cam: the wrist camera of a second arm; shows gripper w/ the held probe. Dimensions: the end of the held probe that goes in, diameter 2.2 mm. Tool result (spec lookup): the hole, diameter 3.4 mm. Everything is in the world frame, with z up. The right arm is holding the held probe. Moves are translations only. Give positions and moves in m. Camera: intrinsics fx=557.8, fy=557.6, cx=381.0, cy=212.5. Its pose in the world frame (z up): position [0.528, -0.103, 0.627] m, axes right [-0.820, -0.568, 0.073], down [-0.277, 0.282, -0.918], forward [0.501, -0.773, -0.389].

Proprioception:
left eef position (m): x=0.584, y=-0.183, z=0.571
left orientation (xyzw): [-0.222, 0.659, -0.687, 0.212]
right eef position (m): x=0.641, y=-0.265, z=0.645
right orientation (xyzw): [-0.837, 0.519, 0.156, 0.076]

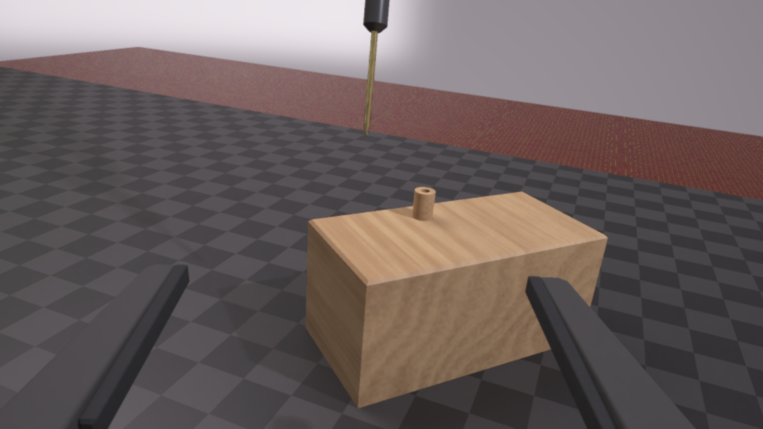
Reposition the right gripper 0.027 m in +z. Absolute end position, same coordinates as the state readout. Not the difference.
x=0.641, y=-0.265, z=0.672
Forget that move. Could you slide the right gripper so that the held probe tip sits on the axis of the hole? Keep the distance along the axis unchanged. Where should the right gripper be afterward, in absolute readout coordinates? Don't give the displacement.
x=0.627, y=-0.282, z=0.645
